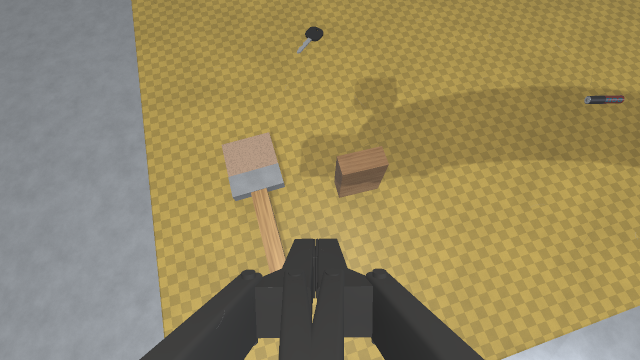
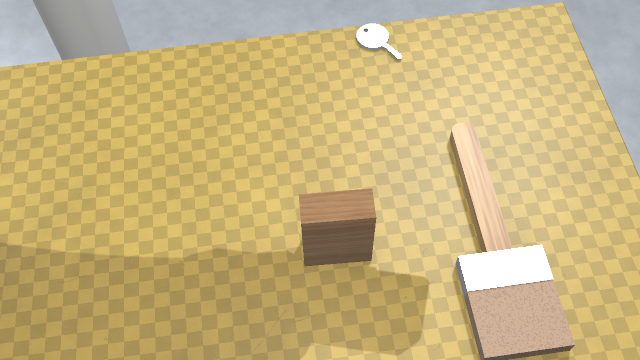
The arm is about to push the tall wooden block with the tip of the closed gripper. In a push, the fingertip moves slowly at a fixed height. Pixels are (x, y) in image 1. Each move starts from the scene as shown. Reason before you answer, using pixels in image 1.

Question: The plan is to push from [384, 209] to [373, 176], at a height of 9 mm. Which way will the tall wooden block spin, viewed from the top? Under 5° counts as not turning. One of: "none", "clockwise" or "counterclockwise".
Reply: Center of mass: [359, 173]
Looking along the push, its line passes 21 mm right of the center of mass.
Pushing on the right turns it counterclockwise.
Answer: counterclockwise

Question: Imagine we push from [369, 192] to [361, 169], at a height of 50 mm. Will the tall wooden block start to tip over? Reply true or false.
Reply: Center of mass: [359, 173]
The push is 50 mm up, and the edge of the base is 11 mm past the center of mass.
Tipping takes table friction over about 0.2, and most tables have more.
Answer: true

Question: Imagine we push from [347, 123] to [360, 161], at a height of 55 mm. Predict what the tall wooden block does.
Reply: Center of mass: [359, 173]
The push is 55 mm up, and the edge of the base is 11 mm past the center of mass.
Tipping takes table friction over about 0.2, and most tables have more.
Answer: It starts to tip over.
